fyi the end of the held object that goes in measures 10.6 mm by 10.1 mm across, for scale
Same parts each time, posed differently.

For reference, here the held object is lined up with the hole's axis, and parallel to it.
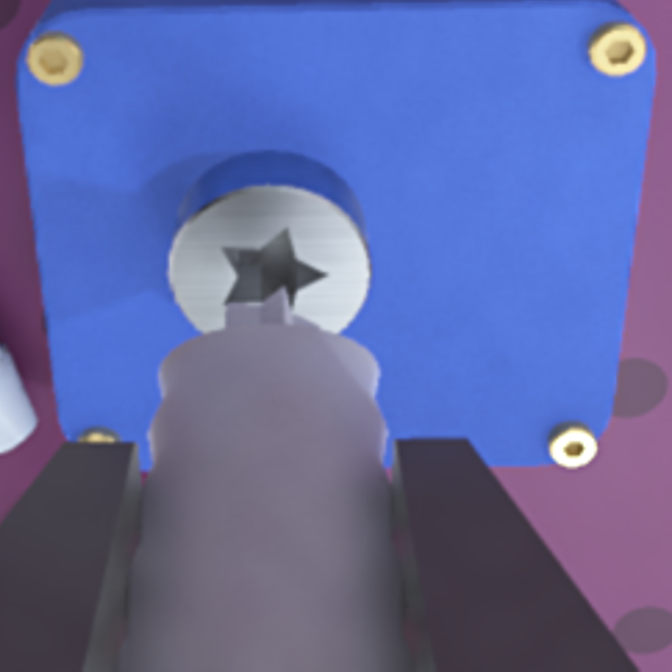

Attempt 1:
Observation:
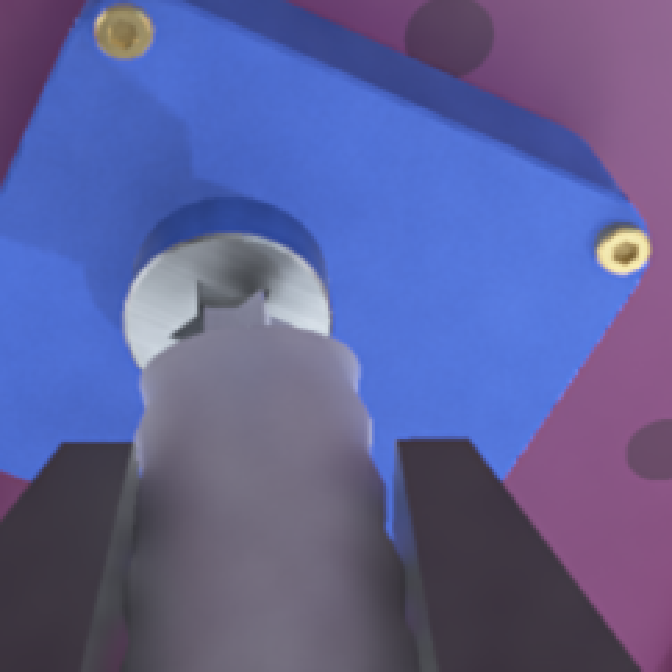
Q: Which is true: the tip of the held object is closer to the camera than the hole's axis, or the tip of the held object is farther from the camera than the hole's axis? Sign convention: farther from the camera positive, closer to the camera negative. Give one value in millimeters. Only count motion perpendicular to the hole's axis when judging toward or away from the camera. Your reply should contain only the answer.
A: -3
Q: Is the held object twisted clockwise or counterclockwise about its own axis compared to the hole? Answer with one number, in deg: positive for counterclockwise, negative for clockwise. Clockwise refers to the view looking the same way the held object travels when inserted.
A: 27
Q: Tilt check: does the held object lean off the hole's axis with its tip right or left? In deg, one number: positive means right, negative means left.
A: -3
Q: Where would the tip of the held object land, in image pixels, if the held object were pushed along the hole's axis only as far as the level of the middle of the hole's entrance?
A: (247, 306)

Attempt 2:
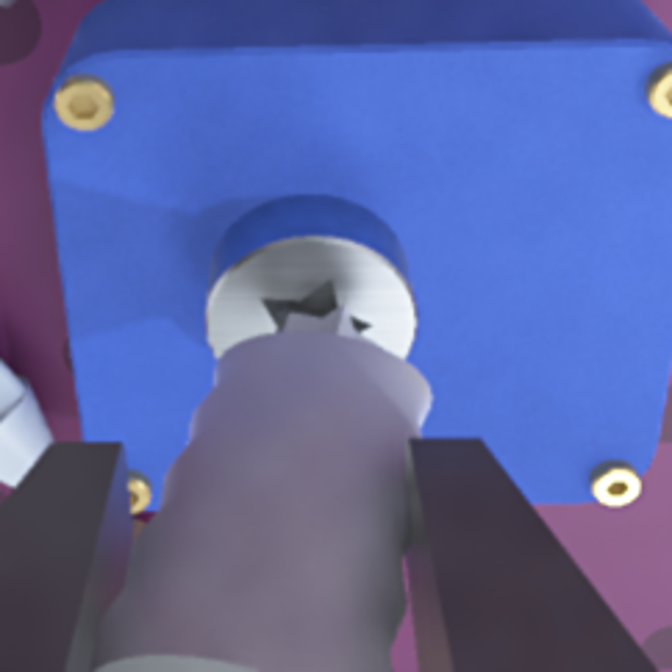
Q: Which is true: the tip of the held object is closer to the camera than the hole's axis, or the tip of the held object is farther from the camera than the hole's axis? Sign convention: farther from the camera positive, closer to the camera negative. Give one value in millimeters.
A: -1
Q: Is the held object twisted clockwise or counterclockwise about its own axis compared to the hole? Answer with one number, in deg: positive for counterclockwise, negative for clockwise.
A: 3
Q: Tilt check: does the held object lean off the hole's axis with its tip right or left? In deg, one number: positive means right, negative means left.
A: 13
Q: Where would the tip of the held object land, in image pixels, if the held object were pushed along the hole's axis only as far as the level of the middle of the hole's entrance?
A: (330, 320)

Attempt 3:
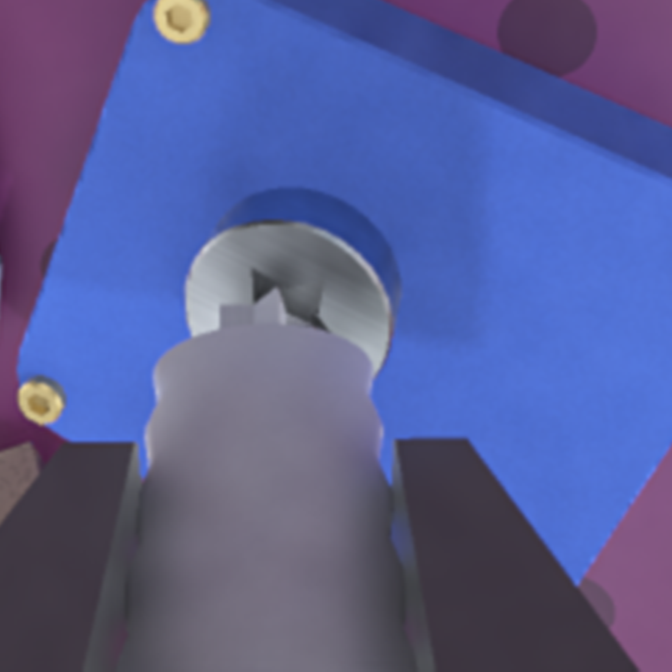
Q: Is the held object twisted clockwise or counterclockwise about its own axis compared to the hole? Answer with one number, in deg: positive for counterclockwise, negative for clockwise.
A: 22
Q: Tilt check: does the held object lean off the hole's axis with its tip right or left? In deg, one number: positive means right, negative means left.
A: -15
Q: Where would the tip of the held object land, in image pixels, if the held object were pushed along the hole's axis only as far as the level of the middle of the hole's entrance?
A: (269, 311)

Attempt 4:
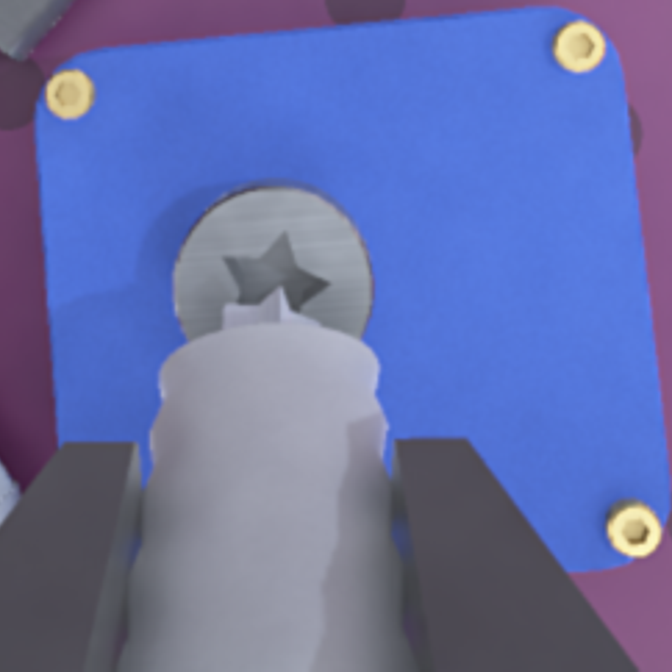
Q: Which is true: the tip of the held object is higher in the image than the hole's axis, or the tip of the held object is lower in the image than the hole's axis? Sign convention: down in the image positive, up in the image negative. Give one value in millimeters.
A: 2
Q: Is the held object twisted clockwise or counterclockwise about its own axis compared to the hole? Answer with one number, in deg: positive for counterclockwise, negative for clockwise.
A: -1
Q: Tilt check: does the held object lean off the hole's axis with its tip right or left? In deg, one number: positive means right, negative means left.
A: -3
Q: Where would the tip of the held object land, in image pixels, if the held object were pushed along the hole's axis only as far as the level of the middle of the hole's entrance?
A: (274, 305)

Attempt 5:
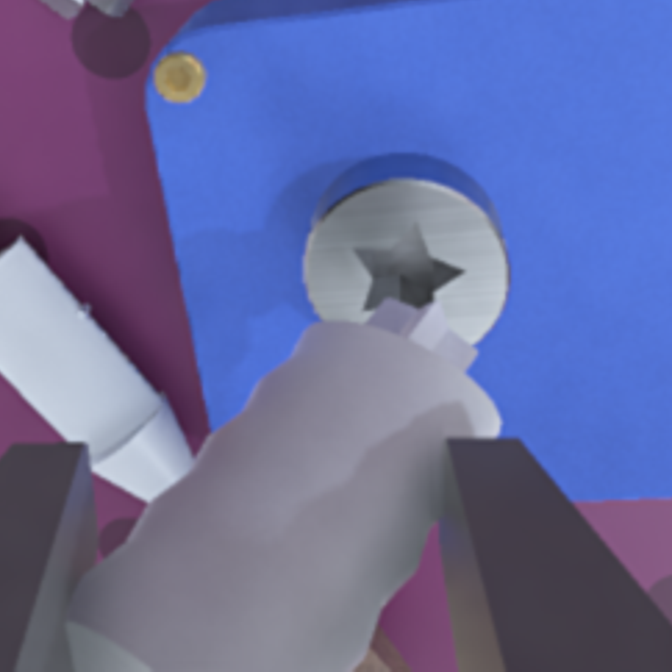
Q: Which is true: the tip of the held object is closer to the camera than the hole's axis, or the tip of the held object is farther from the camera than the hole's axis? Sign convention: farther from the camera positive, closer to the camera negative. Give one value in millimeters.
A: 0
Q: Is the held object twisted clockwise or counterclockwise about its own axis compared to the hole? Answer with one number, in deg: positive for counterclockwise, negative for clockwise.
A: -4
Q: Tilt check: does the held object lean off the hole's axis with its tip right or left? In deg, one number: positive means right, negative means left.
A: 29
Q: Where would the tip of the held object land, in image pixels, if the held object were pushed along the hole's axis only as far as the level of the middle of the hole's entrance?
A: (427, 274)

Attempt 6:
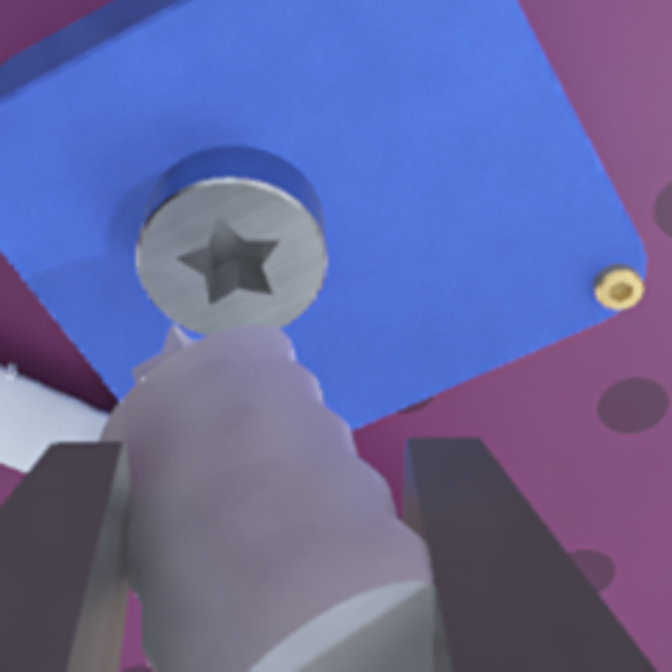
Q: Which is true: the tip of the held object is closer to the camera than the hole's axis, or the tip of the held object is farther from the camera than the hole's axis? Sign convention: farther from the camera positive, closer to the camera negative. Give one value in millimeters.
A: 2
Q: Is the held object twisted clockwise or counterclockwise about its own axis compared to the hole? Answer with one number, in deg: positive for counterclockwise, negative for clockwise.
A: -3
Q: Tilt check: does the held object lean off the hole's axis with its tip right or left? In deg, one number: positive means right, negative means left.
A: -17
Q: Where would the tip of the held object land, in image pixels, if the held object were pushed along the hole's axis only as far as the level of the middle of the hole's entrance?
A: (194, 271)
